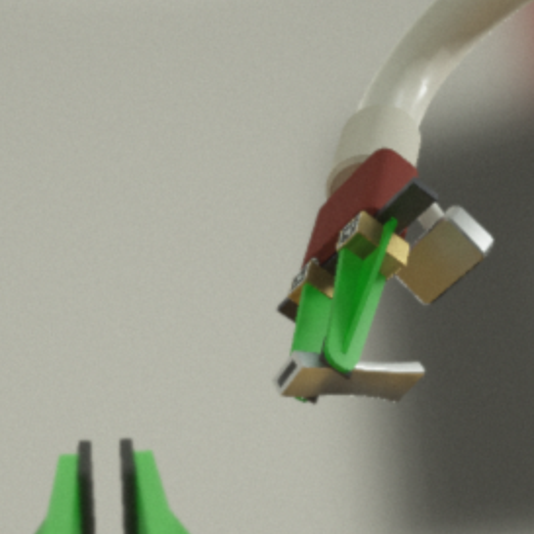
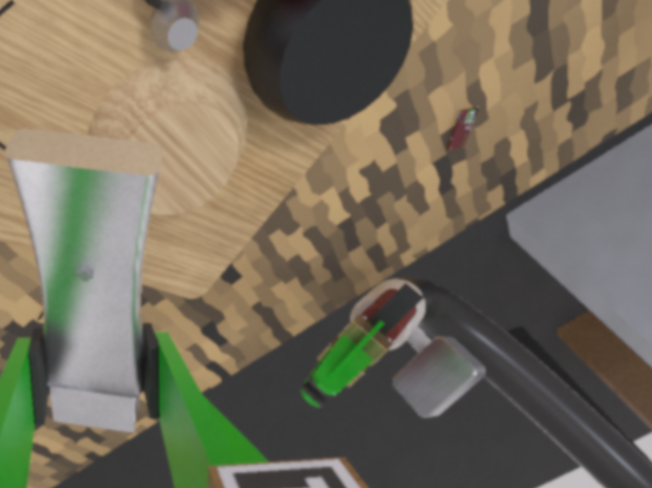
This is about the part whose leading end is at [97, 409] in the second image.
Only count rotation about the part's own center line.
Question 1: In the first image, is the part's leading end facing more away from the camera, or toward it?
toward
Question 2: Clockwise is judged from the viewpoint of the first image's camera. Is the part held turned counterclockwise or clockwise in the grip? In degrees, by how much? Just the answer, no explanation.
13 deg counterclockwise
